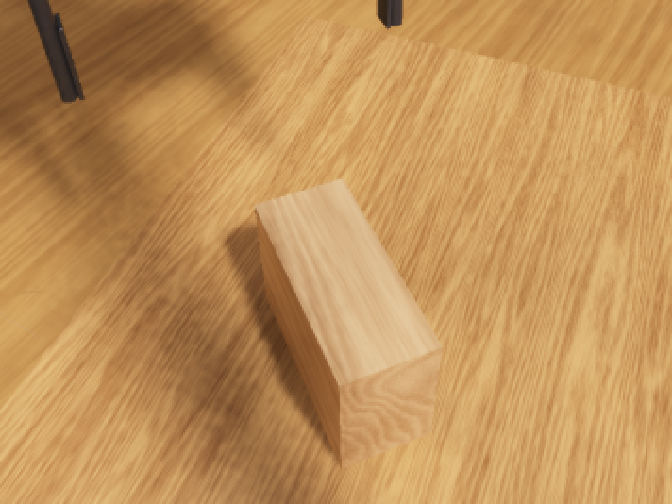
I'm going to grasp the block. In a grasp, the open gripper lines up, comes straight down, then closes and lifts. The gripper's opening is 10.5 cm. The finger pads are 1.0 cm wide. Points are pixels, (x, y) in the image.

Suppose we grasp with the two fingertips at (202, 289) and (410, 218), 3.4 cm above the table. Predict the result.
It's held firmly, and lifts cleanly.
